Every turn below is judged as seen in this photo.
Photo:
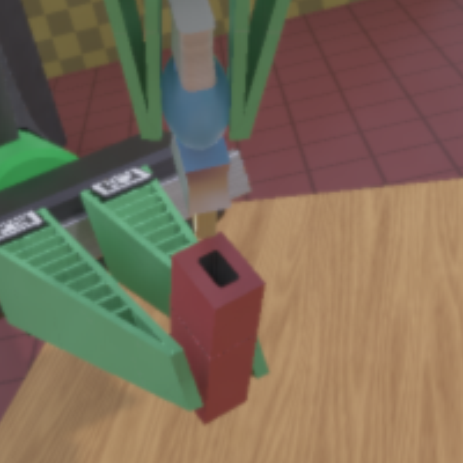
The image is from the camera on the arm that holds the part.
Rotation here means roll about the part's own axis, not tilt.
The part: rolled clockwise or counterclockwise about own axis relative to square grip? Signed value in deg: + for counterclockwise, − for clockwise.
12
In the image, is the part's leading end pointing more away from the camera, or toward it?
Away
